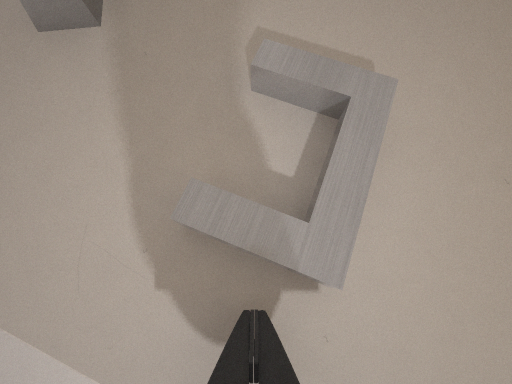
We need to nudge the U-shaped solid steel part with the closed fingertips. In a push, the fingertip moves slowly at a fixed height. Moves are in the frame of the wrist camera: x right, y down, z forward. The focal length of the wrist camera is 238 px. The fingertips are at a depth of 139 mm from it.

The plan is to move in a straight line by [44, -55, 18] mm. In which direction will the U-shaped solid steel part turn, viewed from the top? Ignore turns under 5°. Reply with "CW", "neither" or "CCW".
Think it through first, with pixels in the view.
The push goes from [254, 318] to [321, 220].
In the view, it goes mostly up.
The center of mass is at [309, 157].
The push's line passes right of the center of mass.
Pushing up, right of the center of mass, turns it counterclockwise.
Answer: CCW
